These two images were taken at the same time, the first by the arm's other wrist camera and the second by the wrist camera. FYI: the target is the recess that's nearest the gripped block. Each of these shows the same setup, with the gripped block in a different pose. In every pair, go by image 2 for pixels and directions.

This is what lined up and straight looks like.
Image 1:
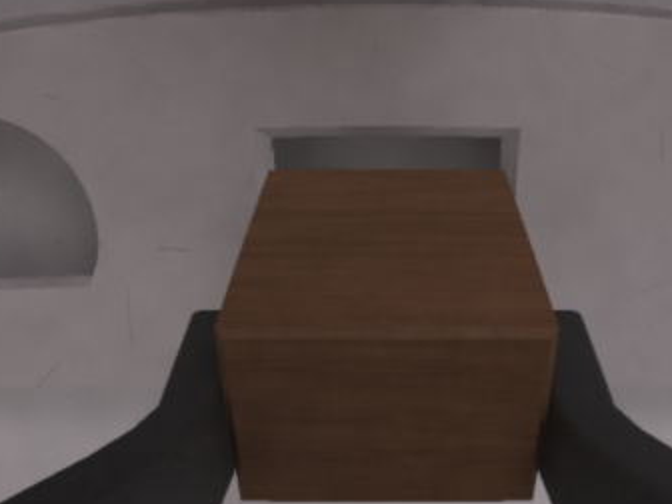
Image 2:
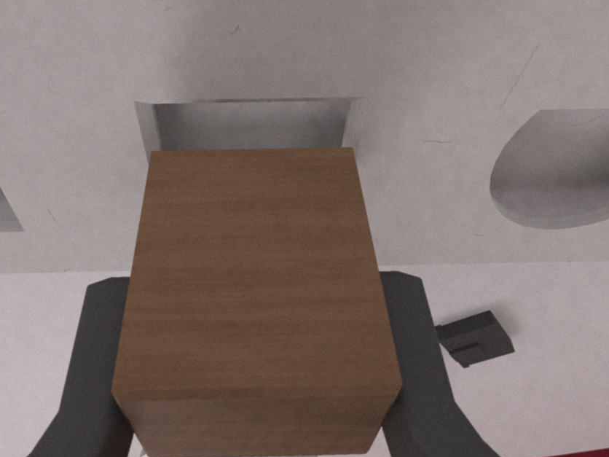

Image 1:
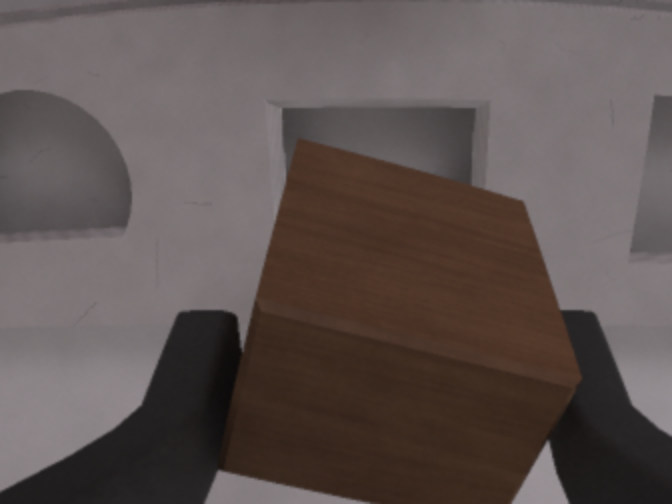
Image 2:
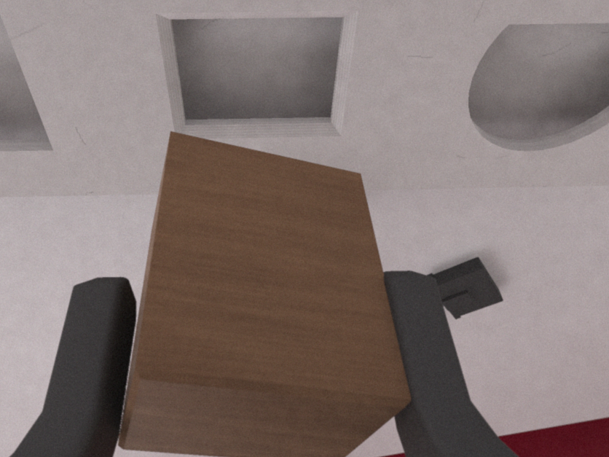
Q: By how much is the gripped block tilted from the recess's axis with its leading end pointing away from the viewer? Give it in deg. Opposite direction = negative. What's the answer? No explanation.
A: 0

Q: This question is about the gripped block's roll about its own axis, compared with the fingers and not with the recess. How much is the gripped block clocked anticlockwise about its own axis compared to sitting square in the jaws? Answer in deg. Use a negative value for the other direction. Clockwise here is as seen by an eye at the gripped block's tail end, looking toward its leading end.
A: -17

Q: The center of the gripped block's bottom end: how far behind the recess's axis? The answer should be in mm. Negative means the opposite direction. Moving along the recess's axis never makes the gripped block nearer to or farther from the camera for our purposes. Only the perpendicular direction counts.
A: 3.8

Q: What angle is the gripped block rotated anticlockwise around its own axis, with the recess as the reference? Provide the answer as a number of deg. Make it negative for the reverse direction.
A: -17

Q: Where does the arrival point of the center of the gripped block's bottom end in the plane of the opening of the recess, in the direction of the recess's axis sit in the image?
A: (249, 98)

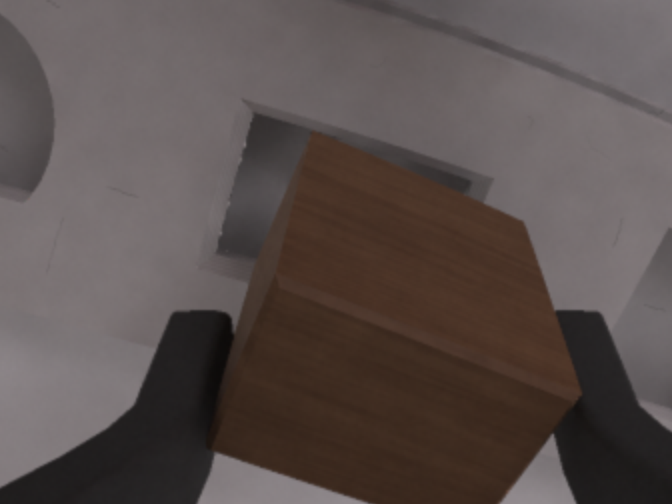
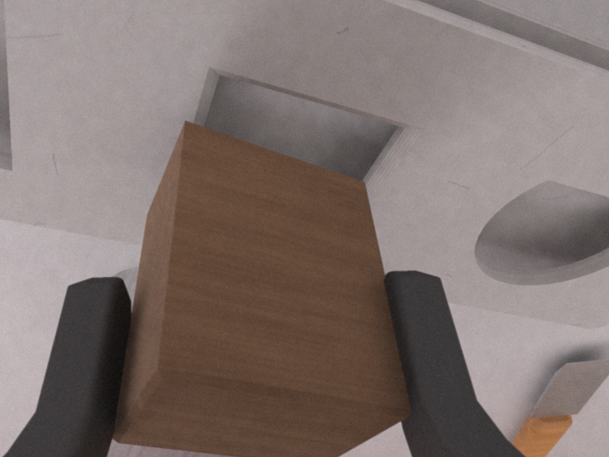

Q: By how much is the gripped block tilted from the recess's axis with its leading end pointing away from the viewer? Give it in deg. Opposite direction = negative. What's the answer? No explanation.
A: 0

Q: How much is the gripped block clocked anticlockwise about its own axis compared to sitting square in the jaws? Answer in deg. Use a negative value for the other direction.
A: -25

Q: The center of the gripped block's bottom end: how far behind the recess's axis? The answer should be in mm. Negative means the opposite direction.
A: 0.3

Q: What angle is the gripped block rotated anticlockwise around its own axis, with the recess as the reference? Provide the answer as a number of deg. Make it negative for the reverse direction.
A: -6

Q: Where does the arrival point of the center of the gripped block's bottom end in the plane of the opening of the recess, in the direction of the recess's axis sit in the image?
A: (252, 167)

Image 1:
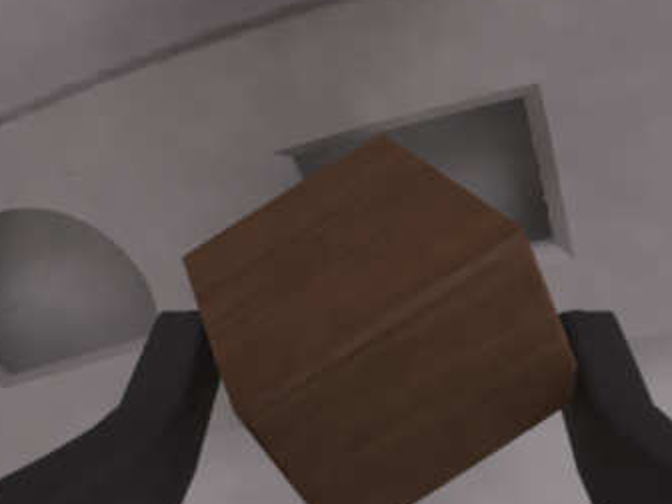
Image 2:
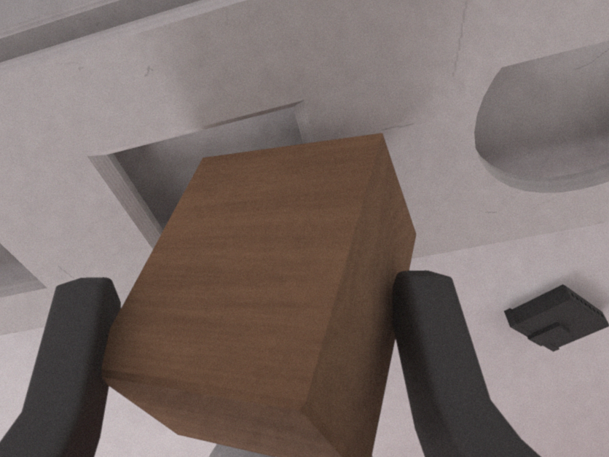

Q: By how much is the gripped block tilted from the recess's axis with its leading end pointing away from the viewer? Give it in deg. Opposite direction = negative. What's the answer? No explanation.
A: -6

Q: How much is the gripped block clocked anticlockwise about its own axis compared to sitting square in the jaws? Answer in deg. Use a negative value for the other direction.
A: 26

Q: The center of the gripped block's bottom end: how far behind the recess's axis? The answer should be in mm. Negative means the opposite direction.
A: -4.1

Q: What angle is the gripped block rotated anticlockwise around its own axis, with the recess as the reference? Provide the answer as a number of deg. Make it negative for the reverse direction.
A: 9

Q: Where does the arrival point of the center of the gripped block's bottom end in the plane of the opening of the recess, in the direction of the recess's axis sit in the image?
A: (307, 169)

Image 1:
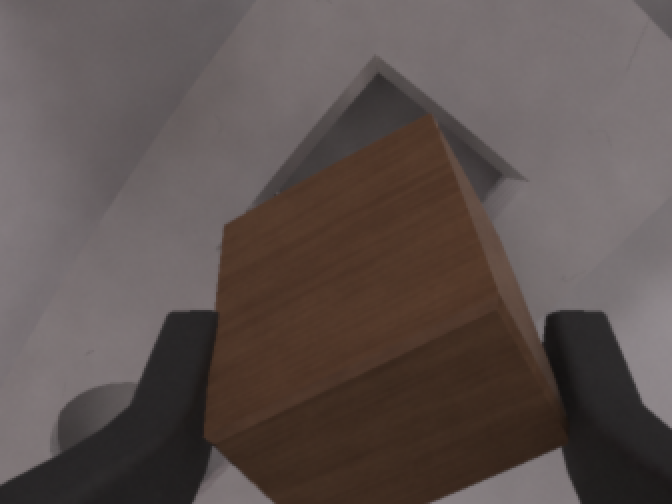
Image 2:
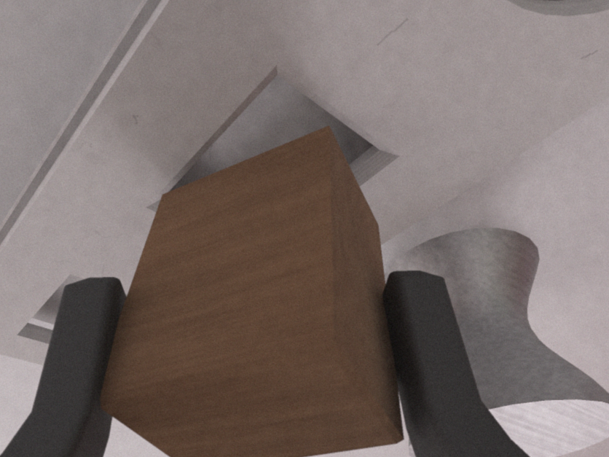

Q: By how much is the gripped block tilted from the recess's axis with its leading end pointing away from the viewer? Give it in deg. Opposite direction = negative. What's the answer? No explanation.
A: 7

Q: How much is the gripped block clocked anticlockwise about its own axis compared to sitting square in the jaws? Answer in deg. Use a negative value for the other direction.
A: 28

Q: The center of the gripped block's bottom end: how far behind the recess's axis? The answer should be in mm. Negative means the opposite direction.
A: 0.6

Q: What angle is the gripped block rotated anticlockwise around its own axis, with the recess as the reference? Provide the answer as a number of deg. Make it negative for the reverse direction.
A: -22

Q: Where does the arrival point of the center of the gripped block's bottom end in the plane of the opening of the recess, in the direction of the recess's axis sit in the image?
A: (269, 185)
